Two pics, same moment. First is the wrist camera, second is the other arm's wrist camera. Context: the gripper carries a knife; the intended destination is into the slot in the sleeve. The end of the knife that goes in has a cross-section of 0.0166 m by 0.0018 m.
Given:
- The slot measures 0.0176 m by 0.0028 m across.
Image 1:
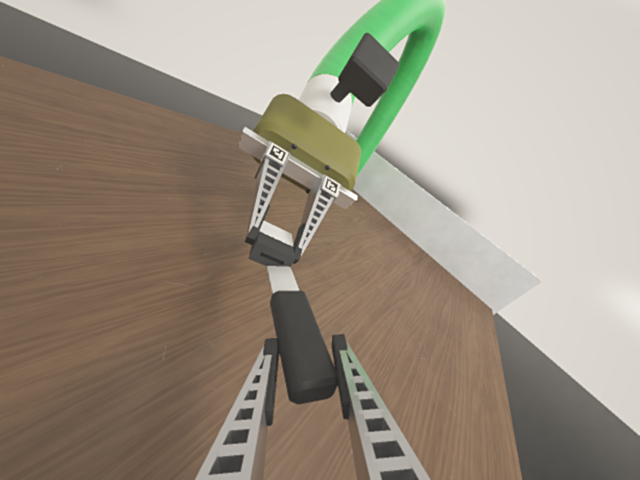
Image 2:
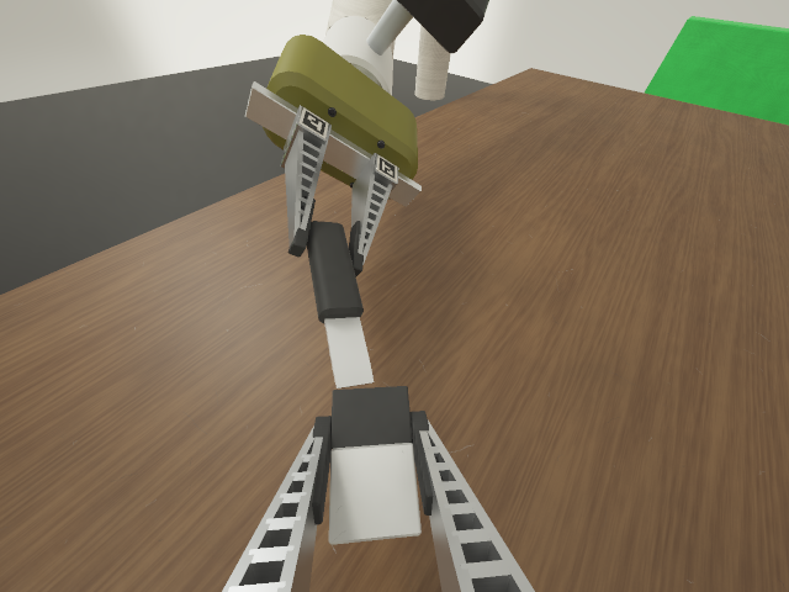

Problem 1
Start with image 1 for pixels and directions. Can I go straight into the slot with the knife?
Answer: Not yet. Tilt the knife's rear end 9° to the left and 5° nearer to the camera, pivoting on its tip. Turn it 17° clockwise, as seen from its rear end. Shift the knife 4.5 mm to the left and 4.5 mm nearer to the camera. Then guide it straight in.
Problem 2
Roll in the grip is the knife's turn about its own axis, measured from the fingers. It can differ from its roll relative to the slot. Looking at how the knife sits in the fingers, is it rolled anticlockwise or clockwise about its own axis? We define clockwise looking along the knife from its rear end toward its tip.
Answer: clockwise
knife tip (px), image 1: (278, 266)
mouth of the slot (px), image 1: (272, 258)
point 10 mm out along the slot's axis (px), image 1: (271, 265)
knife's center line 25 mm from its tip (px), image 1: (285, 289)
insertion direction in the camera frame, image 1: [-0.15, -0.43, 0.89]
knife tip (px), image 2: (355, 385)
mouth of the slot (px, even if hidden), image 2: (370, 392)
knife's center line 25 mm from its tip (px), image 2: (344, 332)
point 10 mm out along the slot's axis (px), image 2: (369, 368)
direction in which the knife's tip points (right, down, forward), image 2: [0.26, 0.85, -0.45]
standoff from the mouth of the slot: 3.5 mm
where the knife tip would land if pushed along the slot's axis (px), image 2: (355, 394)
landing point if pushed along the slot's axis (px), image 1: (278, 264)
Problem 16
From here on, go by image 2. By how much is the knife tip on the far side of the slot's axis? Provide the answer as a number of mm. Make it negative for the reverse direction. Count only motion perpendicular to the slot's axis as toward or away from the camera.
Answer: +2.3
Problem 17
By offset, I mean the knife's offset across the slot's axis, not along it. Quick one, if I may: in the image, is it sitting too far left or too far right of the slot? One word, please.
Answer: left
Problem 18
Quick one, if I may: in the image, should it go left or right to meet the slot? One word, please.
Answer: right
